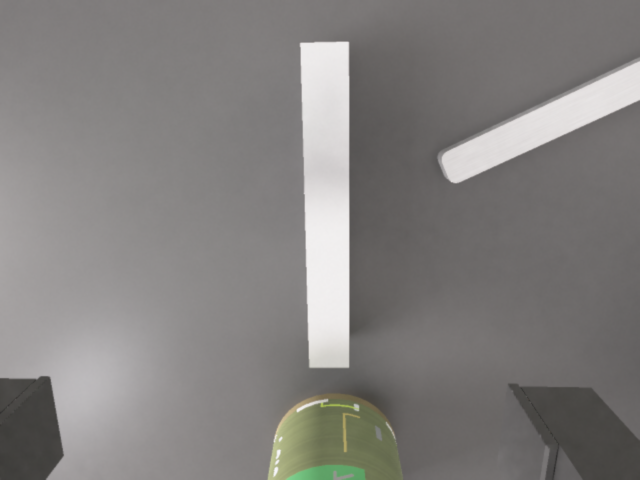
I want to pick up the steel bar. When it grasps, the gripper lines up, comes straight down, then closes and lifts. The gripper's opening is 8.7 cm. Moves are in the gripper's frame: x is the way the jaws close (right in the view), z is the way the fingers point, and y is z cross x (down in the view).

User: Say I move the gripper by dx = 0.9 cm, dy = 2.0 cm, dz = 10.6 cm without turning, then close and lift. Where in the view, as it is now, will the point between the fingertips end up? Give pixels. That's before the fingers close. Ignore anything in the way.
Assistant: [327, 300]

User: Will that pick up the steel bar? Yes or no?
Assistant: No
